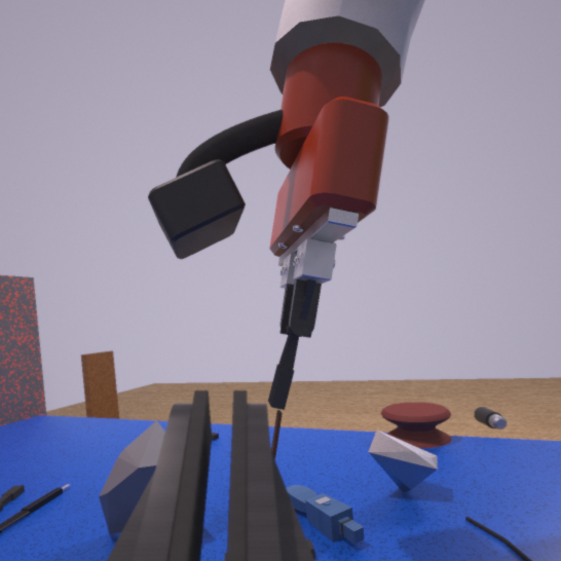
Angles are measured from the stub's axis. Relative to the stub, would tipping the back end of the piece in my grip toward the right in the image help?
No

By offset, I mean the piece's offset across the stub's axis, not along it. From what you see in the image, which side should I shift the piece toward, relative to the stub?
The right

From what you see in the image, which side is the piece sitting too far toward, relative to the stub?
The left

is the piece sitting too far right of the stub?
no
